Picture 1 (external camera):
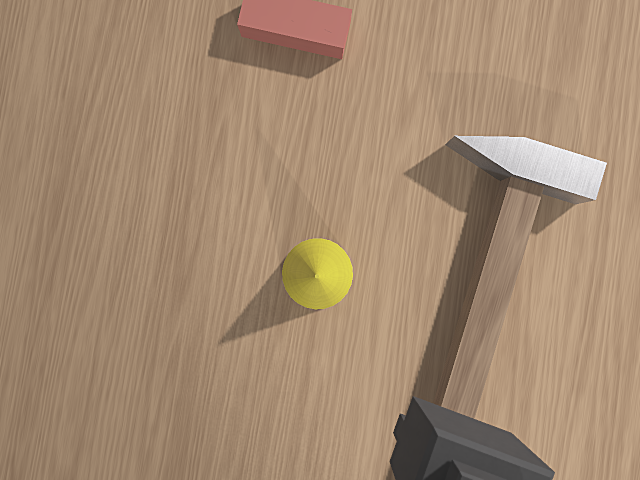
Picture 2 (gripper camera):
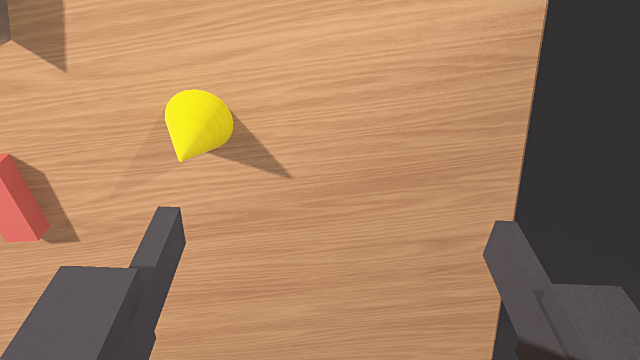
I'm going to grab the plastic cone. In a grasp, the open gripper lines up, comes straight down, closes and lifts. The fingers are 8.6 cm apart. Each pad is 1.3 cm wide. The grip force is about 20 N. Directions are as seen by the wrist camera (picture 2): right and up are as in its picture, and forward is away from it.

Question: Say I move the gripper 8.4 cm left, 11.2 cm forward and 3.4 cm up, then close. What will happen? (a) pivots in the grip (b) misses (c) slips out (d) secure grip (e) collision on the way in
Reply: d

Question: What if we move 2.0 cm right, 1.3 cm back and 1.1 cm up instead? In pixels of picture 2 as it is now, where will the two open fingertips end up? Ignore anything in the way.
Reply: (247, 184) and (586, 199)

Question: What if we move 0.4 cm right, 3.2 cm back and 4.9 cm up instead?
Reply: (154, 2) and (568, 27)

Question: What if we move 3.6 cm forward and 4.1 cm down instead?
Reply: (215, 328) and (451, 336)

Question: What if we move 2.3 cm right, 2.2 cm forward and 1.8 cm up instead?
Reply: (273, 163) and (530, 175)

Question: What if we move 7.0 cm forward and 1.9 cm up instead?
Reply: (233, 165) and (427, 174)

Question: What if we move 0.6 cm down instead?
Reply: (183, 245) and (488, 257)
